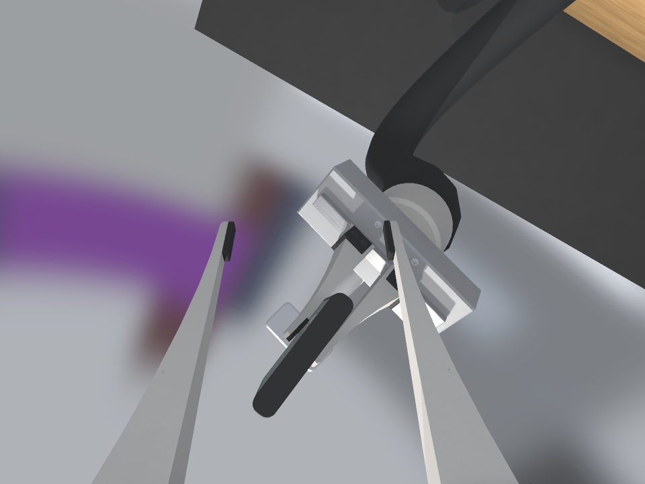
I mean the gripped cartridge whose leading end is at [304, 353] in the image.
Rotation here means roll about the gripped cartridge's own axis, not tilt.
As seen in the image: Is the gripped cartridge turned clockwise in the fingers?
no
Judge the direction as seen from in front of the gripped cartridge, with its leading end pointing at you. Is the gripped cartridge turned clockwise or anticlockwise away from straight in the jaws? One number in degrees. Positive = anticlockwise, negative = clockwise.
8
